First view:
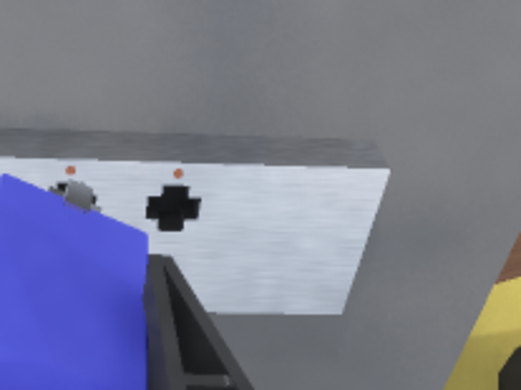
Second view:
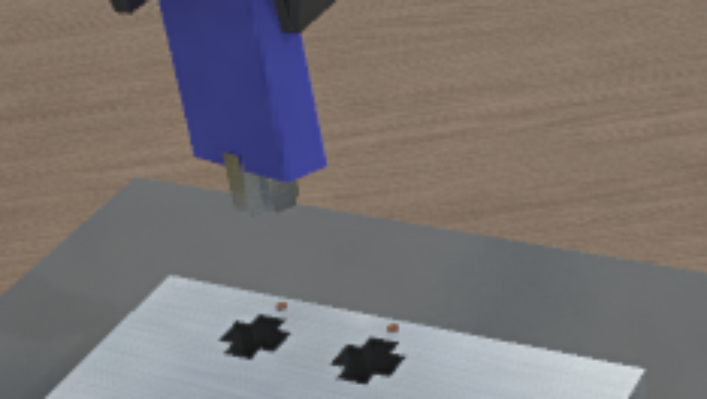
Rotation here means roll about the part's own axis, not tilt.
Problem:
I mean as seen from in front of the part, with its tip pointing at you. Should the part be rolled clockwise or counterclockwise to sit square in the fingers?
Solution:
clockwise
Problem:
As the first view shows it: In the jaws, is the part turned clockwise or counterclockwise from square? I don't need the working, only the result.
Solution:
clockwise
